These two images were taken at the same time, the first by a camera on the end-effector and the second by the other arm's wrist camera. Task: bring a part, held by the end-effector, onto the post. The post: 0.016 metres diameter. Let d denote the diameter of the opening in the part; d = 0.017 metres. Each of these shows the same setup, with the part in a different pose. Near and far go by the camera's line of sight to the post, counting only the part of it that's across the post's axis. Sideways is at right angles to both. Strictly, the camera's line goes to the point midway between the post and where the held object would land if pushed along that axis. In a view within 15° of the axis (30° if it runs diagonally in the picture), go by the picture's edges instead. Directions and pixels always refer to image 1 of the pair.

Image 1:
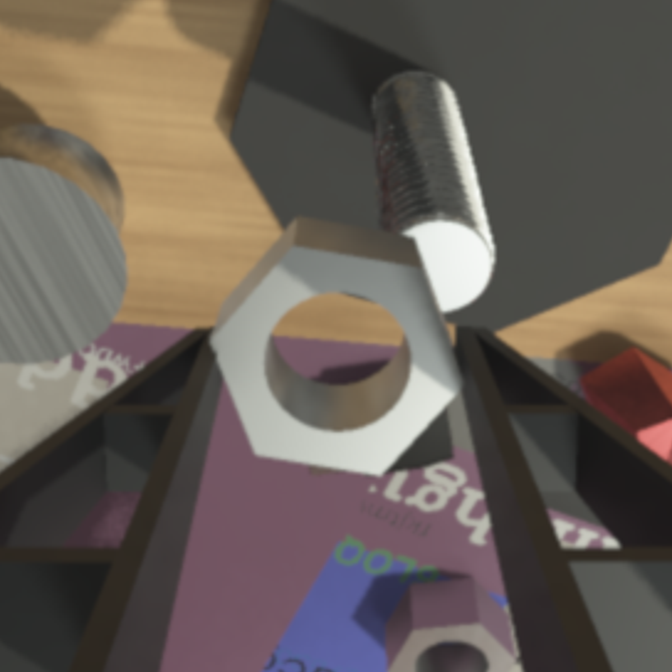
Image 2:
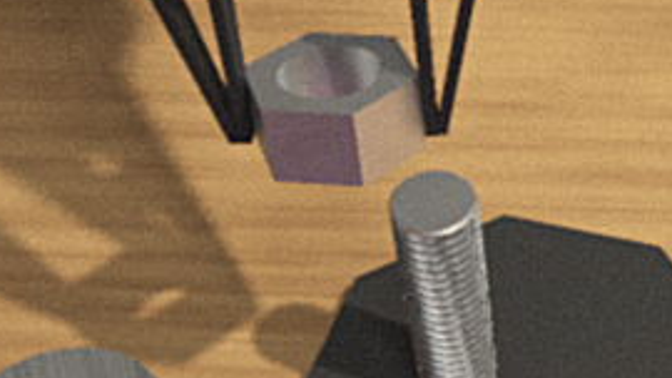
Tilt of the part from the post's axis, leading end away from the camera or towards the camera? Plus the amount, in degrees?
away, 14°
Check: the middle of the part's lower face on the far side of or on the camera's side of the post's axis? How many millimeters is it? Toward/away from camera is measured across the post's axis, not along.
camera's side, 1.9 mm
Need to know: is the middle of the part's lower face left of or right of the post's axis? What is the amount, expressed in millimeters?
left, 13.7 mm
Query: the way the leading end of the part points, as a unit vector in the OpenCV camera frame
[0.00, -0.20, 0.98]

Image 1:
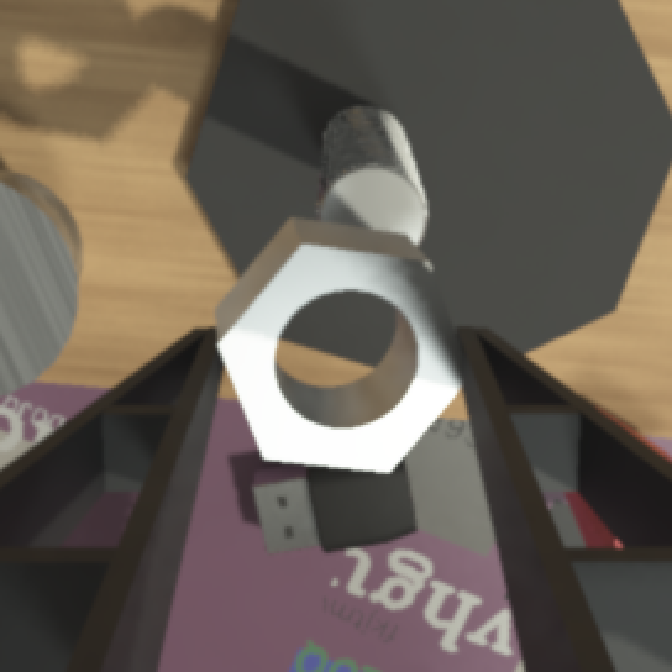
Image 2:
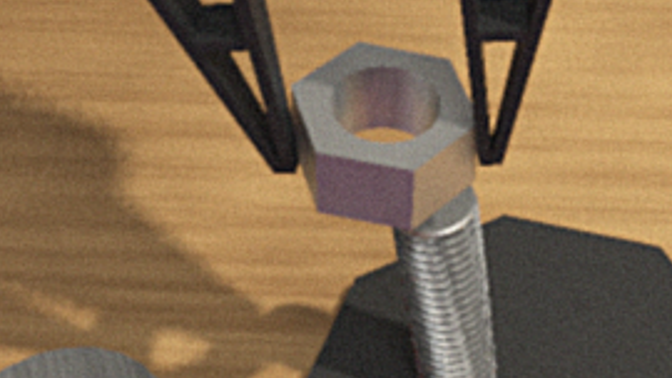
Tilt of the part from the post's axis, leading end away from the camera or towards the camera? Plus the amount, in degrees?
away, 1°
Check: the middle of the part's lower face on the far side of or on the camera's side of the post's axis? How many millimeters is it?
far side, 8.5 mm
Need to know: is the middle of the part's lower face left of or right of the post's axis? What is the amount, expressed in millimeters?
left, 6.0 mm
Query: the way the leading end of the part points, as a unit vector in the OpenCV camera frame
[-0.14, -0.18, 0.97]

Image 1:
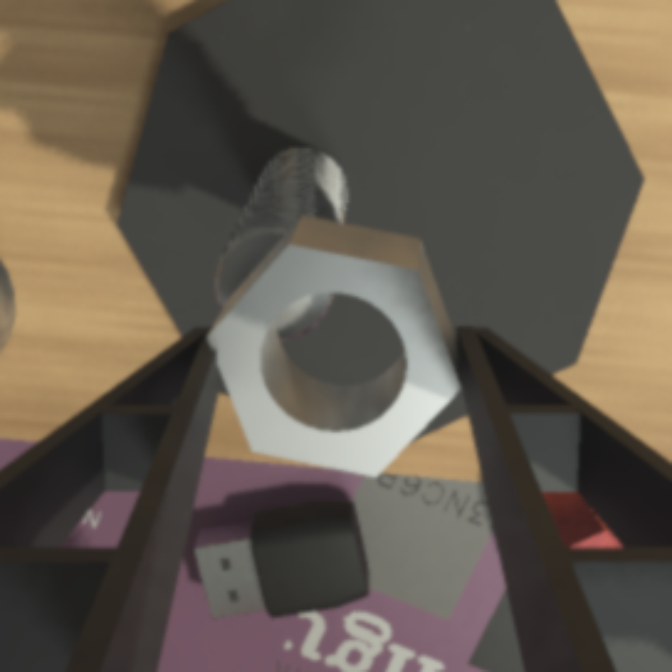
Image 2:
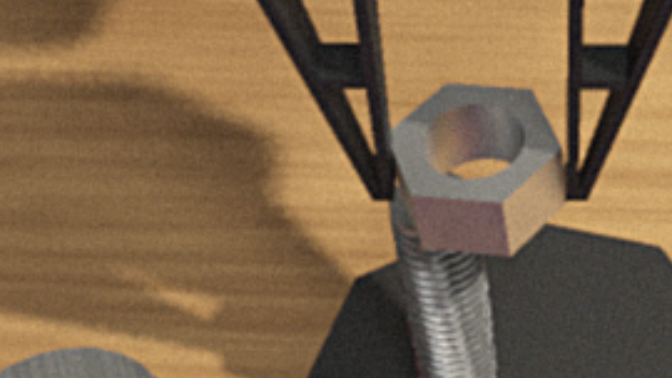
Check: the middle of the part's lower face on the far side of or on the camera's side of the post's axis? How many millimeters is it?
far side, 1.3 mm
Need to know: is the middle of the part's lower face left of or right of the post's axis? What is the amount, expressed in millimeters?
right, 9.6 mm
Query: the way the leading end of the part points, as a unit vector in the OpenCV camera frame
[0.08, -0.20, 0.98]

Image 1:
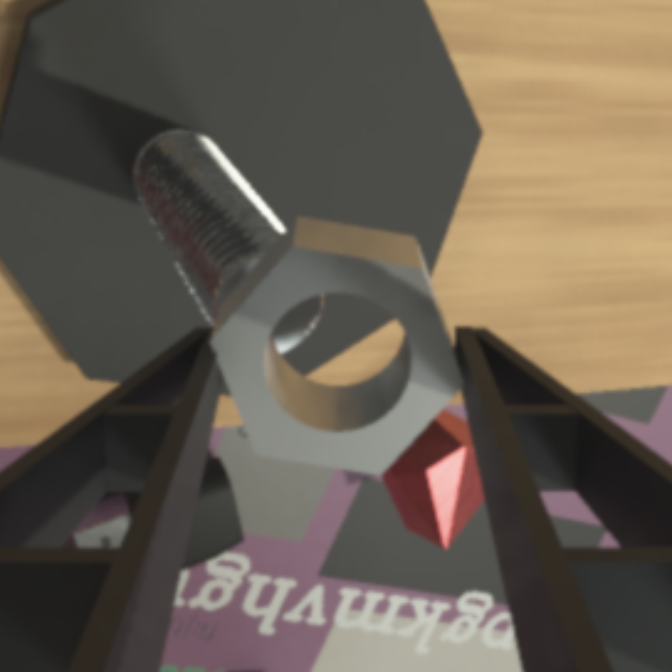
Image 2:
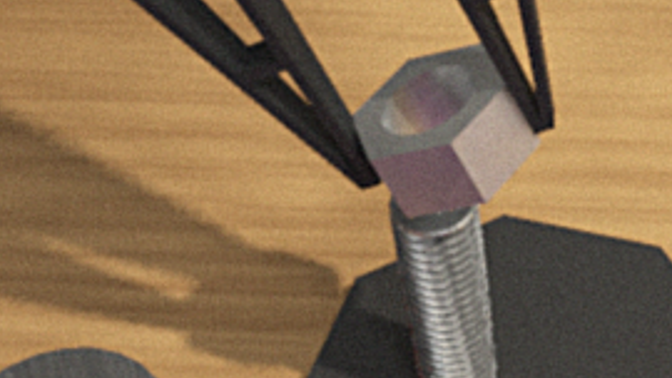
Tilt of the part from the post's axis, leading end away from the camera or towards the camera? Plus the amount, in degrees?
away, 18°
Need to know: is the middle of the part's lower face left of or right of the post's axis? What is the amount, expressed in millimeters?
right, 5.8 mm
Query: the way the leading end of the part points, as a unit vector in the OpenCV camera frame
[0.00, -0.20, 0.98]
